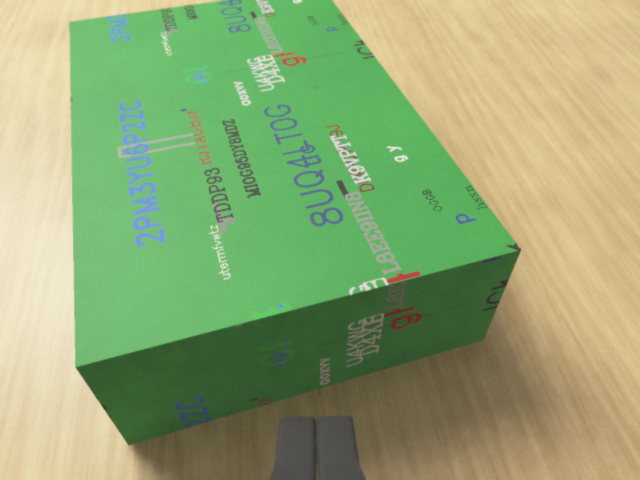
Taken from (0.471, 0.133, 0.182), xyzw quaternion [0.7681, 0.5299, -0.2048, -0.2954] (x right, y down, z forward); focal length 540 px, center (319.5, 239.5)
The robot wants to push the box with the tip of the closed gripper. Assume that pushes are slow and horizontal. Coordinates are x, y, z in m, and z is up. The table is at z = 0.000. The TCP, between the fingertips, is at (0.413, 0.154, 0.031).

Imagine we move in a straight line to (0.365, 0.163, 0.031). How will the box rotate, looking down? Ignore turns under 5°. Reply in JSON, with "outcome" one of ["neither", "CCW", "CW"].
{"outcome": "neither"}
